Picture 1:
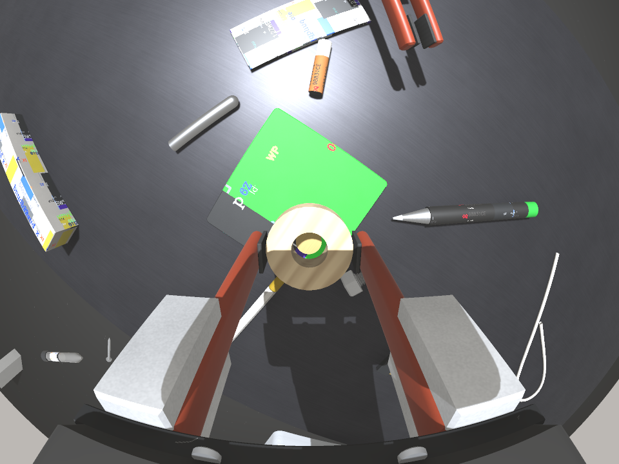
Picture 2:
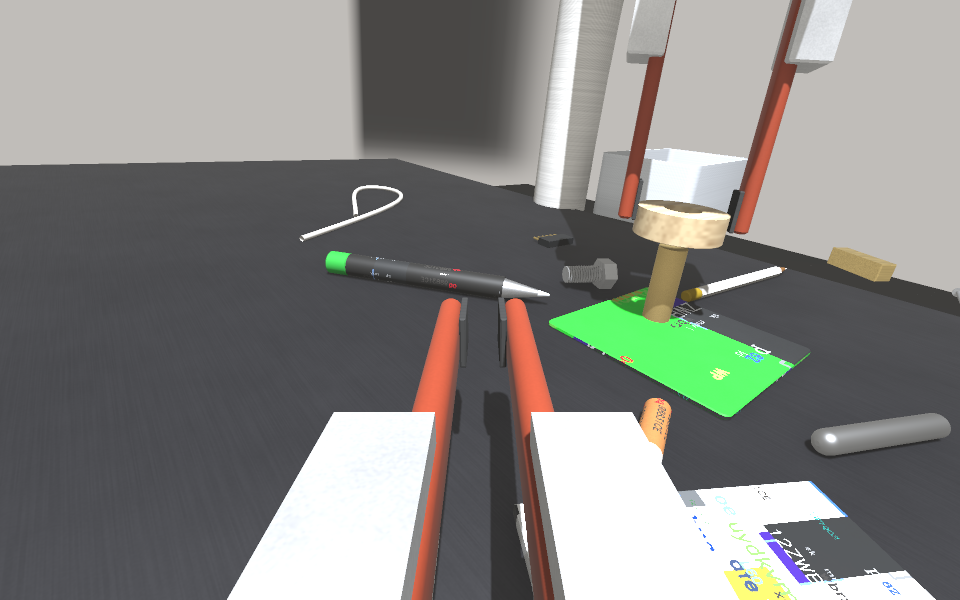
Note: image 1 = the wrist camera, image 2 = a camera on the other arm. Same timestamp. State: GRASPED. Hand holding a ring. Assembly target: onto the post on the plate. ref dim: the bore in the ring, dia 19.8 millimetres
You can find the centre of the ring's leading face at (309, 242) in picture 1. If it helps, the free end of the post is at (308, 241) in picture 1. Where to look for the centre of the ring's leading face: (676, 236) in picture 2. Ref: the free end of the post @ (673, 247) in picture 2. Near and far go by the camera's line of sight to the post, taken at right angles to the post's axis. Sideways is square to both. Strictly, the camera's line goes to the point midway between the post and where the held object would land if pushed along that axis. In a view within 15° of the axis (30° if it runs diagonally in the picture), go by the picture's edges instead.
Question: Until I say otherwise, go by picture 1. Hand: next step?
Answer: It's lined up and straight, so guide it straight on.
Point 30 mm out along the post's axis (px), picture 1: (308, 257)
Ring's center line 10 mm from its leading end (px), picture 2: (680, 218)
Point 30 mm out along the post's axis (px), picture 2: (687, 193)
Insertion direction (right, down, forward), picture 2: [-0.08, 0.91, 0.40]
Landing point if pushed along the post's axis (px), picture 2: (673, 247)
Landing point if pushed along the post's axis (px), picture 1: (309, 239)
